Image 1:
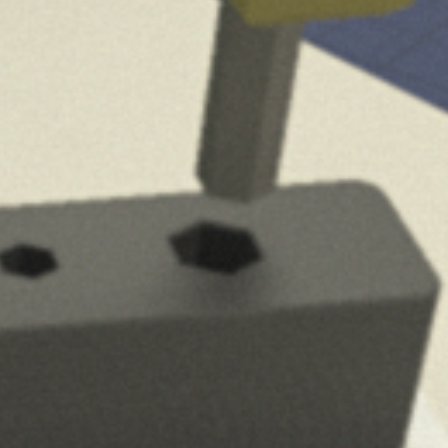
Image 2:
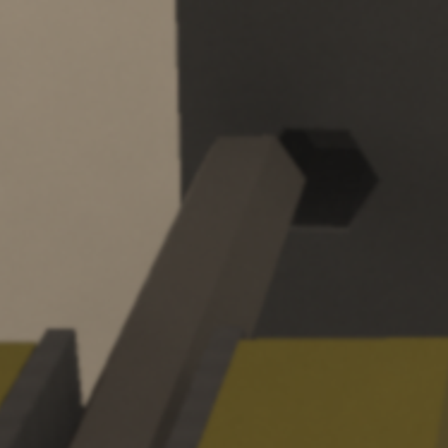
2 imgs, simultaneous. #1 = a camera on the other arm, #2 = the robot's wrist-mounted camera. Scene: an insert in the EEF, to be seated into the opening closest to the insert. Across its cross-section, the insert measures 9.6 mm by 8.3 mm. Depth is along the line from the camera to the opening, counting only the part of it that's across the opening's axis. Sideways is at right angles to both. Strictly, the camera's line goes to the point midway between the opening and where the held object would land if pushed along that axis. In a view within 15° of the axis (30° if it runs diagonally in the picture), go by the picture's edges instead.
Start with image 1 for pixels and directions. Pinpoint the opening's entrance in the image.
(215, 246)
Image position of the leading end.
(234, 181)
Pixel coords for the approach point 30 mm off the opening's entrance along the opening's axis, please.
(250, 14)
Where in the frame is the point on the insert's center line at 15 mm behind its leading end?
(252, 69)
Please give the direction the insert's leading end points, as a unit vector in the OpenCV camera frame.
[0.01, 0.77, 0.64]
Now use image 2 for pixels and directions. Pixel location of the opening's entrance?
(315, 180)
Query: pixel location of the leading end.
(249, 179)
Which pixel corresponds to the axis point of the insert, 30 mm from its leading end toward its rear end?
(157, 401)
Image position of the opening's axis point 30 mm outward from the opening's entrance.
(240, 389)
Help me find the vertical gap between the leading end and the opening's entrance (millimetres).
6 mm
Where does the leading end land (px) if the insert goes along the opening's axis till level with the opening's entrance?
(262, 148)
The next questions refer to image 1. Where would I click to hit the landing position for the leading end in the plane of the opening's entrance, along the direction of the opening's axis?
(228, 222)
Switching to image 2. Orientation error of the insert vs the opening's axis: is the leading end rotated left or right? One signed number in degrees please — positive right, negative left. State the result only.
-1
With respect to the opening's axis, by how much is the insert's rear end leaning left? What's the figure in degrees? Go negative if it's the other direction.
-1
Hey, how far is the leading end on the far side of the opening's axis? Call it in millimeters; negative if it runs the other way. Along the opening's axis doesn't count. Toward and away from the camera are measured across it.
-1
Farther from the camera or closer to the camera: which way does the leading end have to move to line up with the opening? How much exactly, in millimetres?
farther, 1 mm
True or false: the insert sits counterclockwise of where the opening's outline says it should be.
True.
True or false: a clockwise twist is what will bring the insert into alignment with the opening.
True
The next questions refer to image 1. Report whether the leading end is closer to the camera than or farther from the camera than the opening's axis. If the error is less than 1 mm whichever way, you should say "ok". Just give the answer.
farther
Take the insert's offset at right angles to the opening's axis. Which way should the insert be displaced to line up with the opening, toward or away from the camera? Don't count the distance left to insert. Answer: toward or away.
toward
